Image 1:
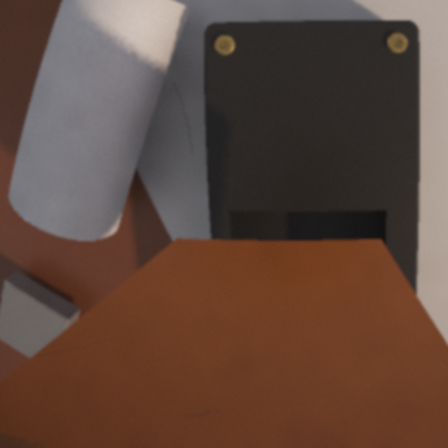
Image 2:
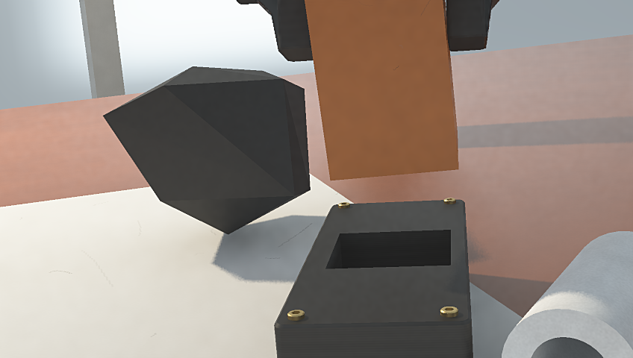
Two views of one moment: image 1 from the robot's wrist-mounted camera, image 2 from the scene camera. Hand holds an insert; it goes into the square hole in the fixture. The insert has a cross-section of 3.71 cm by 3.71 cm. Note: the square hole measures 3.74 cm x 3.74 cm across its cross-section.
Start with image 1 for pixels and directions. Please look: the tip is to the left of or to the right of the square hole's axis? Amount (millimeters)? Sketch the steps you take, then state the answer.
Tip at [280, 334], square hole at [309, 283]
Gap along the axis ≈ 30.7 mm
Pushed straight in, it lands at [293, 272]
Its miss has a component of 17.4 px to the left
Scale that way ≈ 4.12 px/mm
Offset = 17.4 / 4.12 = 4.2 mm
=> 4.2 mm left

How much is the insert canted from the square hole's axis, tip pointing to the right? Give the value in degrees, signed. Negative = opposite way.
-1

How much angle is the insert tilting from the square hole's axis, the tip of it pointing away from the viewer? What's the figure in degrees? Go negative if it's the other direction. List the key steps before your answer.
Tip at [280, 334]
30 mm back along its center line: [268, 420]
If it were straight, that would be at [260, 438]
The difference has a component of 18.4 px toward the viewer
At about 5.18 px/mm, that's 18.4 / 5.18 = 3.6 mm
Its tail end leans asin(3.6 / 30) = 7° that way, so its tip points away from the viewer
=> 7
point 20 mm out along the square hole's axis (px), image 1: [304, 321]
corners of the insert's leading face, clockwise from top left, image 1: [177, 238], [380, 239], [379, 412], [192, 410]
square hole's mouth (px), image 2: [391, 248]
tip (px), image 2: [397, 155]
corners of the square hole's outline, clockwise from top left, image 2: [339, 233], [450, 229], [450, 265], [325, 268]
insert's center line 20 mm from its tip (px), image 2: [389, 91]
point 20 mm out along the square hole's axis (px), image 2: [387, 187]
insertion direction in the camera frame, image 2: [0.08, 0.97, 0.22]
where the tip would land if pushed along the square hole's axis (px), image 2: [402, 250]

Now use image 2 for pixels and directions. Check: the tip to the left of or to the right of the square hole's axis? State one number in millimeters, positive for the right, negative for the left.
3.6

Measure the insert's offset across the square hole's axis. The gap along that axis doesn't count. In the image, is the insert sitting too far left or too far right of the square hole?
Right
